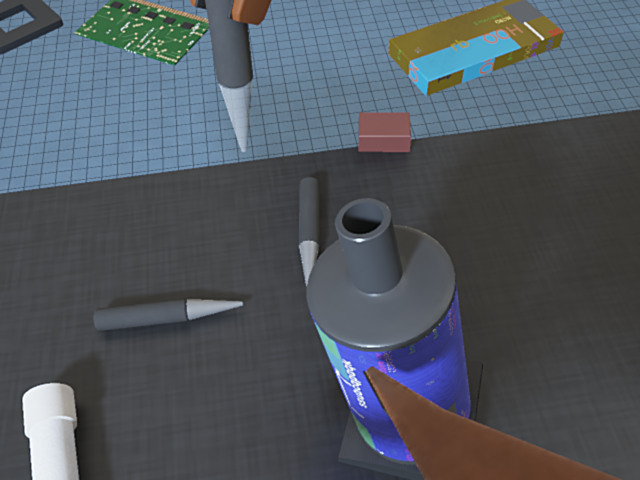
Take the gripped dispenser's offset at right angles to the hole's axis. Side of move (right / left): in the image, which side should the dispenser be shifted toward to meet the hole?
Right
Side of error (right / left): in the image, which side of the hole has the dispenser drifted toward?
Left
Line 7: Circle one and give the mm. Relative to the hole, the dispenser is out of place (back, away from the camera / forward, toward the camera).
Back, away from the camera, 37 mm
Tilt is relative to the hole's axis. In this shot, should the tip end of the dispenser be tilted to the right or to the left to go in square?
It should be tilted to the right.
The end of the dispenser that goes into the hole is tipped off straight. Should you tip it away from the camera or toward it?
away
